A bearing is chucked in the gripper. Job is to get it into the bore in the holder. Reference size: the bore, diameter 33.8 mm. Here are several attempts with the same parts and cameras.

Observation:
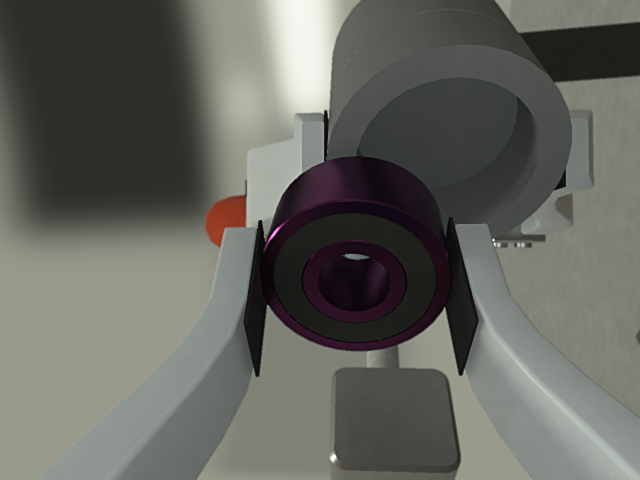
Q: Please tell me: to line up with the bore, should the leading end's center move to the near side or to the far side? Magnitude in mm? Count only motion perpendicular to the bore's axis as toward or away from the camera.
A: near side, 10.3 mm
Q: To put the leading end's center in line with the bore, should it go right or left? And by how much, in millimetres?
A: right, 18.5 mm
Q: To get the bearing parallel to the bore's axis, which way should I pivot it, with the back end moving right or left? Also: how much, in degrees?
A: right, 2°
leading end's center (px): (356, 233)
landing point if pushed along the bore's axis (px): (356, 219)
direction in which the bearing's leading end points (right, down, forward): [0.09, -0.55, 0.83]

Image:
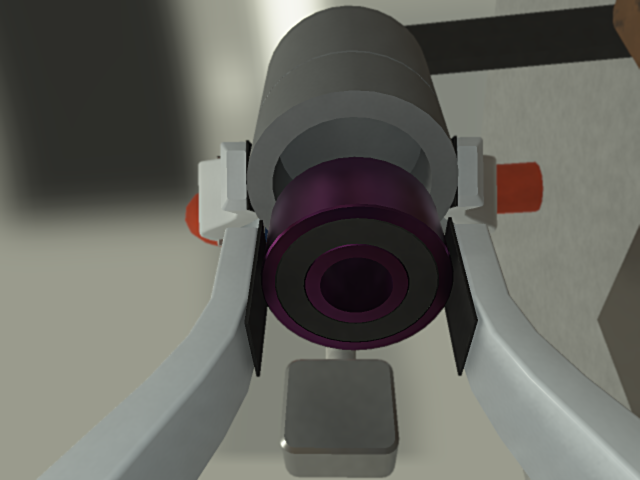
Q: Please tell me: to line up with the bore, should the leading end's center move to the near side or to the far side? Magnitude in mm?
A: near side, 2.2 mm
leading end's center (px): (353, 232)
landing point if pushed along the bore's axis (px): (351, 196)
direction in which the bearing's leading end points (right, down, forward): [0.02, -0.59, 0.81]

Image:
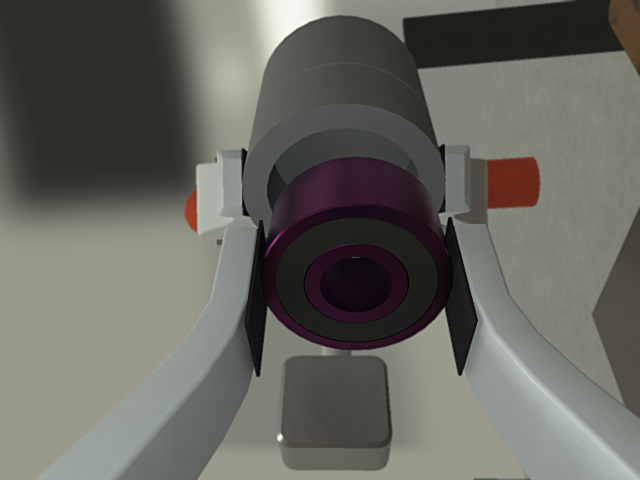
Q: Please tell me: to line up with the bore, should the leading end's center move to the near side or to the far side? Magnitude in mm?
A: far side, 1.5 mm
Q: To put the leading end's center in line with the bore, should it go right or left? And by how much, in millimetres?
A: left, 2.0 mm
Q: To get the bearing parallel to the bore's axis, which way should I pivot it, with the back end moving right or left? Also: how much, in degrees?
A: right, 1°
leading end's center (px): (354, 232)
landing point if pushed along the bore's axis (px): (351, 189)
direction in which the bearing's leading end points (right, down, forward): [0.03, -0.59, 0.81]

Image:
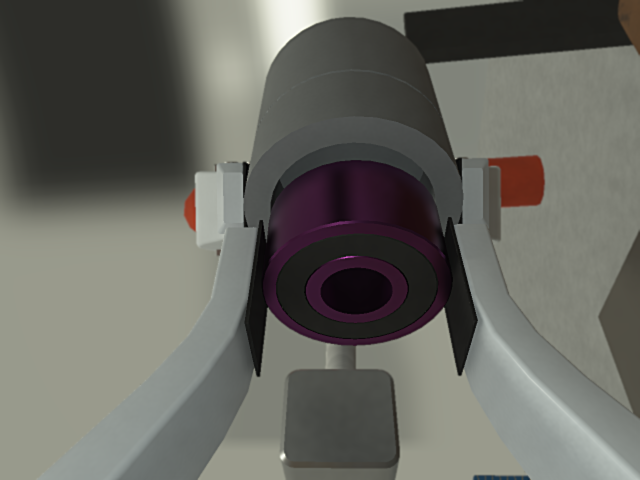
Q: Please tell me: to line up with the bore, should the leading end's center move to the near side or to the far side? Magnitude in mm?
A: 0.0 mm
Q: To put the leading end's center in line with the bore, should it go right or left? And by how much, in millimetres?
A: 0.0 mm
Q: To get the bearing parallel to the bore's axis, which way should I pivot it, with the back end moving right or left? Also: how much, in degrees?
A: 0°
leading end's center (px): (353, 229)
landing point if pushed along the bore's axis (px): (352, 212)
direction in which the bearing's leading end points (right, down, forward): [0.01, -0.70, 0.72]

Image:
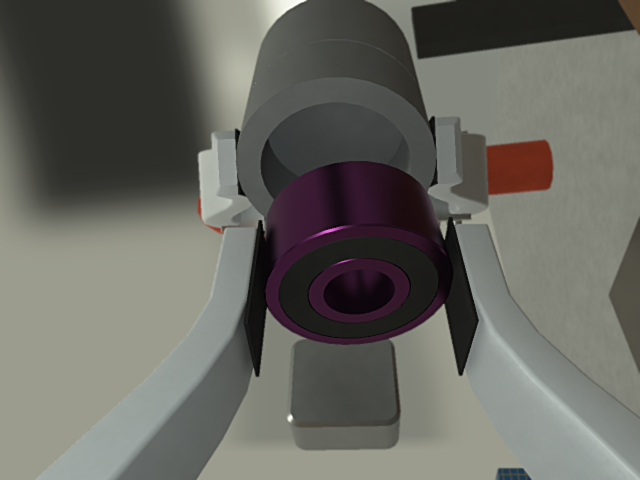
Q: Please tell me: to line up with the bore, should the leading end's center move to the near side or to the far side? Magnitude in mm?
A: near side, 0.2 mm
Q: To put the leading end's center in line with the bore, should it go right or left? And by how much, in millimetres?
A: left, 2.7 mm
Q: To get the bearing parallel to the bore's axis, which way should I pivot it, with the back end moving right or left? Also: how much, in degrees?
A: left, 4°
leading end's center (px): (349, 229)
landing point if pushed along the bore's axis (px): (347, 170)
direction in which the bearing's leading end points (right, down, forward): [-0.06, -0.71, 0.70]

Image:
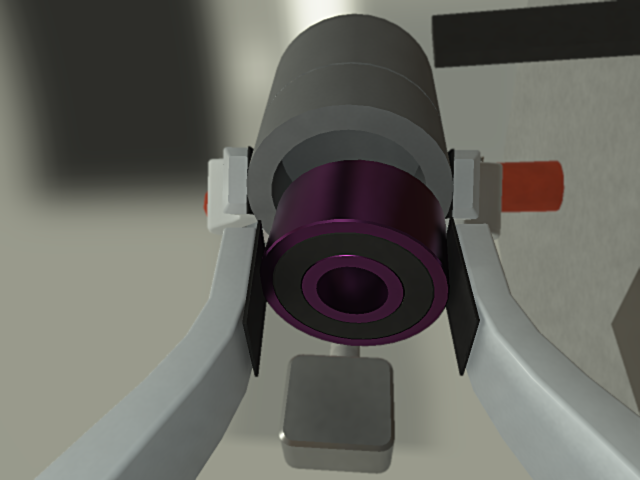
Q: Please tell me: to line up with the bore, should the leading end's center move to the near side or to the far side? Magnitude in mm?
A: far side, 1.8 mm
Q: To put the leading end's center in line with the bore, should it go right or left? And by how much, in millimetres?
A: left, 2.5 mm
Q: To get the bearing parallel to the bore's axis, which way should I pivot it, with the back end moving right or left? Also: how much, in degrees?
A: right, 4°
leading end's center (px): (359, 229)
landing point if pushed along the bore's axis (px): (359, 190)
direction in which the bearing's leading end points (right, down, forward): [0.13, -0.69, 0.71]

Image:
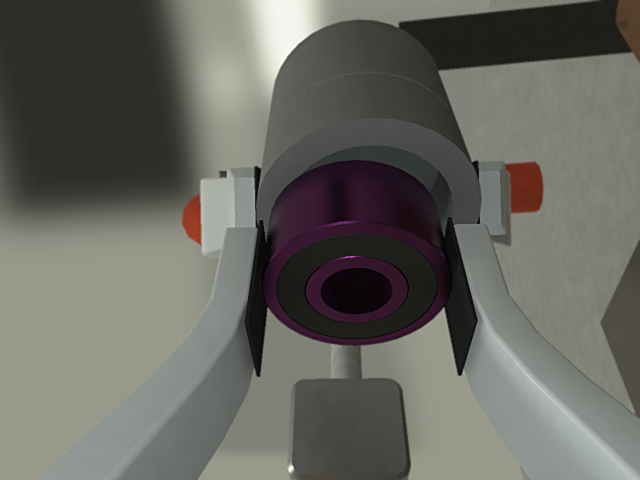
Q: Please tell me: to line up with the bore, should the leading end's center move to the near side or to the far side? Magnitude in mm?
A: near side, 0.7 mm
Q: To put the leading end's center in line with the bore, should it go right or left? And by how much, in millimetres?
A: right, 3.0 mm
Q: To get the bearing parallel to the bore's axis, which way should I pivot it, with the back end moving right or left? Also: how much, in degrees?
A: right, 1°
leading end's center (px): (353, 229)
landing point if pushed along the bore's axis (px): (352, 221)
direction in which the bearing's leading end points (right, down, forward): [0.01, -0.70, 0.72]
